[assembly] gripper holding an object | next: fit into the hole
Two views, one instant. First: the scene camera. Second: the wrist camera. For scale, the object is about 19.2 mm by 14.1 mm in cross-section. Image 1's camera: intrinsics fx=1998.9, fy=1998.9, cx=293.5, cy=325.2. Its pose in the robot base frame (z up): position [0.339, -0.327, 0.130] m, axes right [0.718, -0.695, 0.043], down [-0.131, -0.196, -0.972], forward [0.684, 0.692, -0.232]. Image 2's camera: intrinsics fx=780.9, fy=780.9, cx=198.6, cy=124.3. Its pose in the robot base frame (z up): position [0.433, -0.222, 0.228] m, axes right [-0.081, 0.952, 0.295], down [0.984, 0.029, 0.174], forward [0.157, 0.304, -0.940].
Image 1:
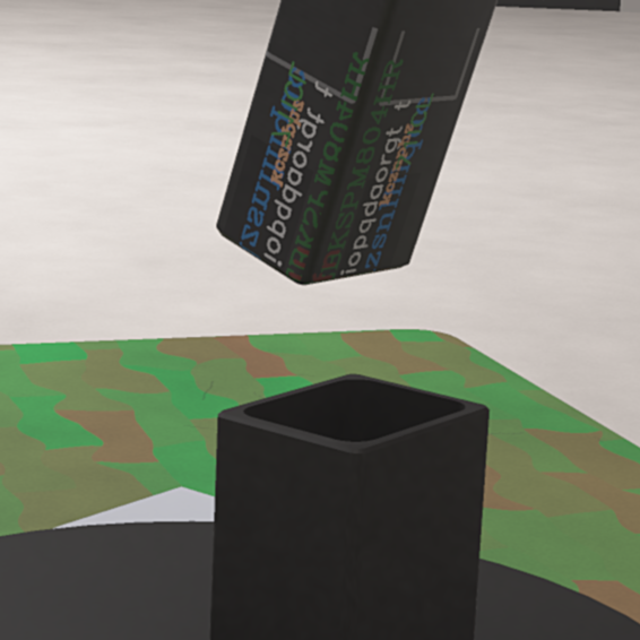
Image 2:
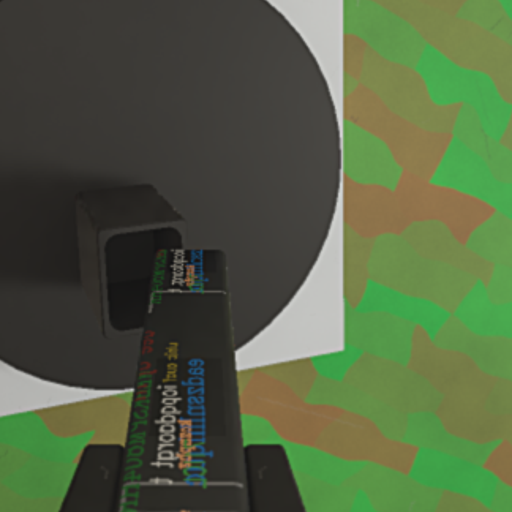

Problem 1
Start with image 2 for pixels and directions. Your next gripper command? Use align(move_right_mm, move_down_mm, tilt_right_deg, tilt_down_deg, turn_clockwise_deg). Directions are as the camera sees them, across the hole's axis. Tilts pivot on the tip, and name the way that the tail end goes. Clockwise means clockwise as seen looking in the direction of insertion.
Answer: align(-5.0, 2.8, 17, -1, -2)
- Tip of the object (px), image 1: [312, 250]
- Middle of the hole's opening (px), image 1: [355, 408]
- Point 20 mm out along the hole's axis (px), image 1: [365, 230]
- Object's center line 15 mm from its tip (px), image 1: [351, 124]
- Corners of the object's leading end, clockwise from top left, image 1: [217, 233], [323, 218], [404, 267], [300, 286]
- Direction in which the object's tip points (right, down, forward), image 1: [-0.27, 0.88, 0.40]
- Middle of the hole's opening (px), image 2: [145, 279]
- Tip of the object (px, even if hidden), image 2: [190, 294]
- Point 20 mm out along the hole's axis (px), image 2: [169, 316]
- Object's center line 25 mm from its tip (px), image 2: [188, 355]
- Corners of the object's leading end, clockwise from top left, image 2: [157, 252], [222, 252], [221, 335], [158, 335]
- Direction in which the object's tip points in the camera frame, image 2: [0.00, -0.20, 0.98]
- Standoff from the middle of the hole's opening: 1.73 cm
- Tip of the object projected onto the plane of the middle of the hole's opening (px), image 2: [167, 264]
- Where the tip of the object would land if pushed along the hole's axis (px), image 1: [305, 403]
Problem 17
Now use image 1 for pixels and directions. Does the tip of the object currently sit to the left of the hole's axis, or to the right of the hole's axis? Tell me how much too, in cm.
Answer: 0.56 cm left
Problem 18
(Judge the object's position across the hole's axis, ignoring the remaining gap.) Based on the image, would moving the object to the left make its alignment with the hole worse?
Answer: Yes
